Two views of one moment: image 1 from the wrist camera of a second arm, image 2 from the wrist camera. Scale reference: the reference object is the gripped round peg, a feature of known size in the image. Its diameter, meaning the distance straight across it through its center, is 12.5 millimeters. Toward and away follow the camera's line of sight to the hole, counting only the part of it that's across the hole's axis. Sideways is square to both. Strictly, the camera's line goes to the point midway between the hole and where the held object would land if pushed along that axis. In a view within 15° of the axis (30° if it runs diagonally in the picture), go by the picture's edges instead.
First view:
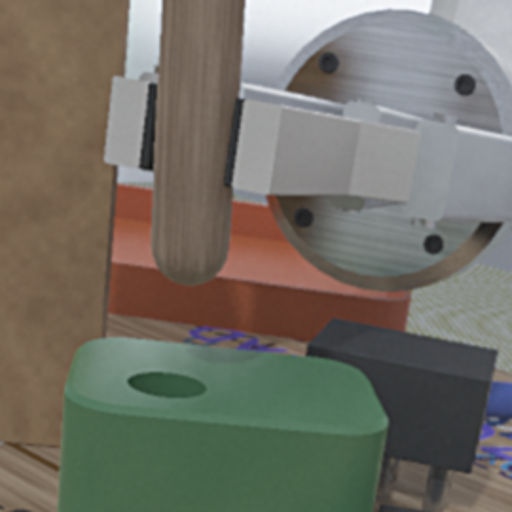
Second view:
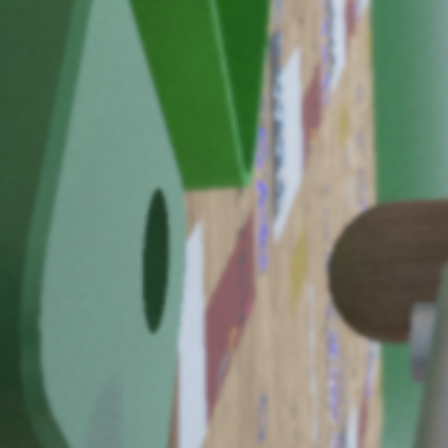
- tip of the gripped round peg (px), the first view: (188, 283)
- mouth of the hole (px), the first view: (167, 384)
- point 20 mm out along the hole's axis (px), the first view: (178, 264)
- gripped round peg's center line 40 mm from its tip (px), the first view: (203, 18)
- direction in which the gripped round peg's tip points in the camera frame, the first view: [-0.10, 0.93, 0.36]
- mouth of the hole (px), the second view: (156, 259)
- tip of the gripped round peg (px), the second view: (328, 274)
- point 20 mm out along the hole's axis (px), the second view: (370, 243)
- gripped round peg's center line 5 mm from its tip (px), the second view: (382, 271)
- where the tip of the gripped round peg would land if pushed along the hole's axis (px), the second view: (148, 288)
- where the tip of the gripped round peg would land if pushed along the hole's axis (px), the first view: (178, 378)
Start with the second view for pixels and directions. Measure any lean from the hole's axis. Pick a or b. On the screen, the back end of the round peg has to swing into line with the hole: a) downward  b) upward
b
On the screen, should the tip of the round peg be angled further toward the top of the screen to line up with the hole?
No
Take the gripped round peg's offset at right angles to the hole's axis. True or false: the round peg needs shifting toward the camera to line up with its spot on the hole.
False
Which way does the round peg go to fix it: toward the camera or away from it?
Away from the camera, 3 mm.
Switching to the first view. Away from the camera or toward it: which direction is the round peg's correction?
Toward the camera.
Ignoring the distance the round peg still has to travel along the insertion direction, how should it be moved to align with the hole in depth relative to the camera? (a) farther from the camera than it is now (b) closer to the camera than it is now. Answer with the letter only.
b
